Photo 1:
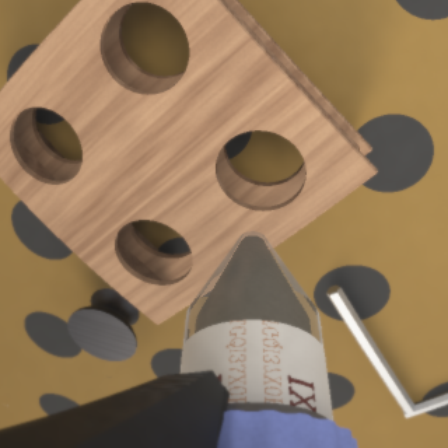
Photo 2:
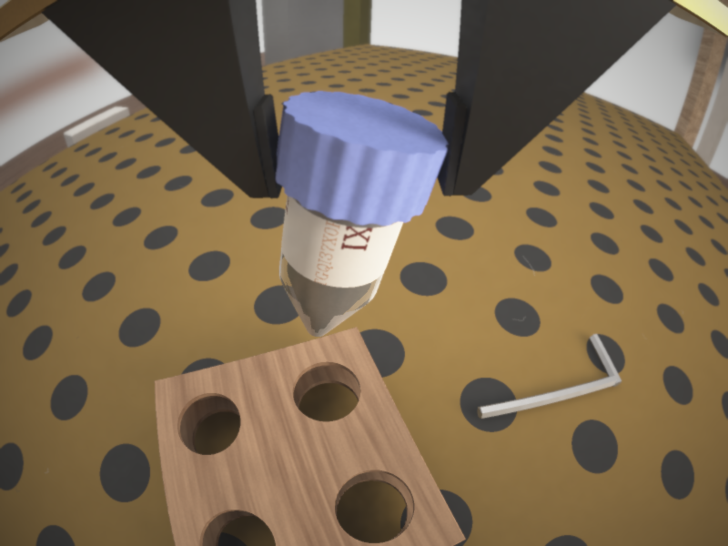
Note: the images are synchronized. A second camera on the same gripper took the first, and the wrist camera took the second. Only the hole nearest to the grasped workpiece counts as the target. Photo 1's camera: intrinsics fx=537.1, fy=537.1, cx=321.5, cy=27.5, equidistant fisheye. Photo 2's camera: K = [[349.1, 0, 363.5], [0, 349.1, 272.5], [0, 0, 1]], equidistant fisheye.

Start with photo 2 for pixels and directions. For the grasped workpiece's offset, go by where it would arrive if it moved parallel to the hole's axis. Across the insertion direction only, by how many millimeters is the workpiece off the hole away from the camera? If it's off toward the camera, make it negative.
+1.9 mm
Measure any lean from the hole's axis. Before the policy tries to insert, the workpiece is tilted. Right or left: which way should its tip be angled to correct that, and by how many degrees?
Right, 11.8 degrees
